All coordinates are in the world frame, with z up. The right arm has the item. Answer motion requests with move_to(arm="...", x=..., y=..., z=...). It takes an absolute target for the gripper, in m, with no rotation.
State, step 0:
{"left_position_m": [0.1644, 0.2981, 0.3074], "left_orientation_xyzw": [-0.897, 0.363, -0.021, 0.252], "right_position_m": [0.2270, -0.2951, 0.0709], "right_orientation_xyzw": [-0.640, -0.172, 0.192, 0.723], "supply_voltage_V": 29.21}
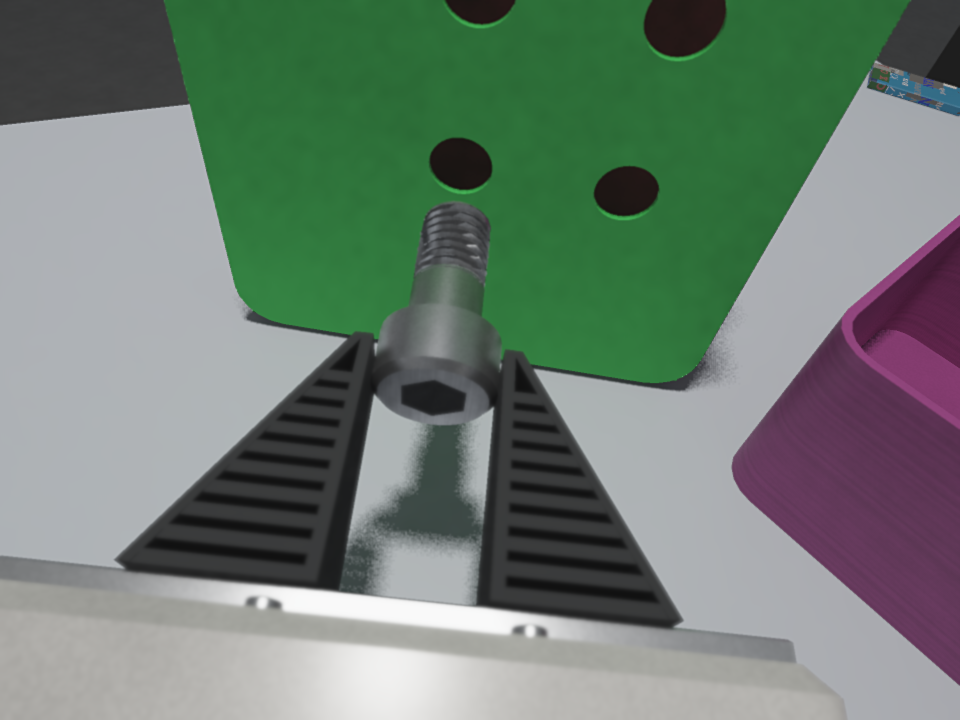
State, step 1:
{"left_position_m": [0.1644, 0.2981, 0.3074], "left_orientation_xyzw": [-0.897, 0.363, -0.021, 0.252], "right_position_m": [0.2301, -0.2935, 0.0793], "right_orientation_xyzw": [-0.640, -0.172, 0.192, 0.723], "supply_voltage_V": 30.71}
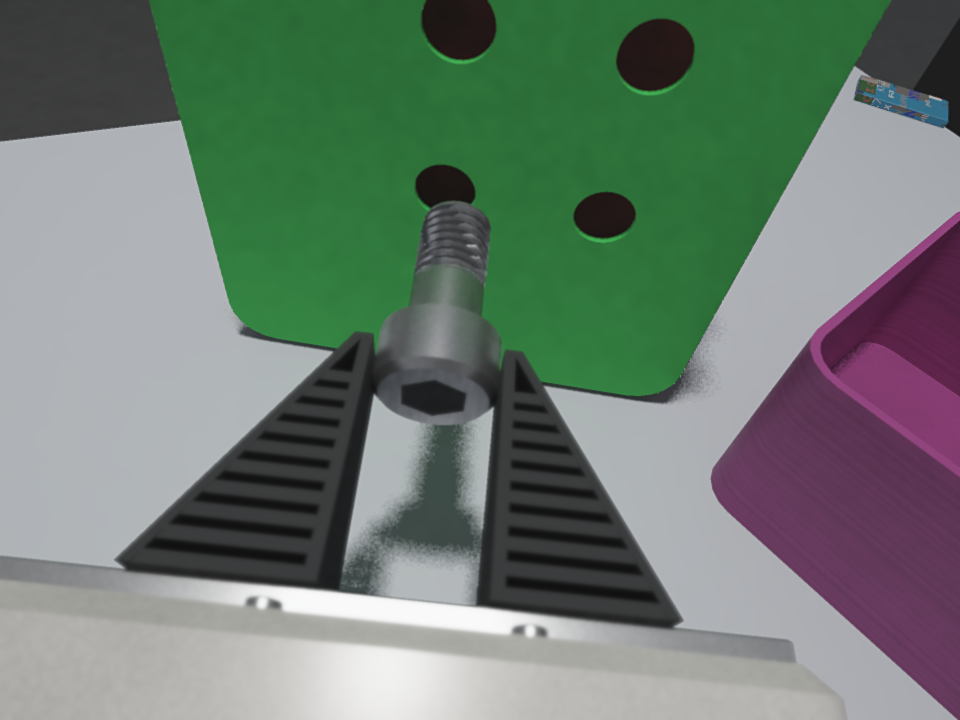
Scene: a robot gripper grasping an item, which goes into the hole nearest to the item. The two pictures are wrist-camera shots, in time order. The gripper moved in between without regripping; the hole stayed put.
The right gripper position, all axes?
[0.2301, -0.2935, 0.0793]
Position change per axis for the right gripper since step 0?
[0.0031, 0.0016, 0.0084]
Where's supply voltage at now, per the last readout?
30.71 V
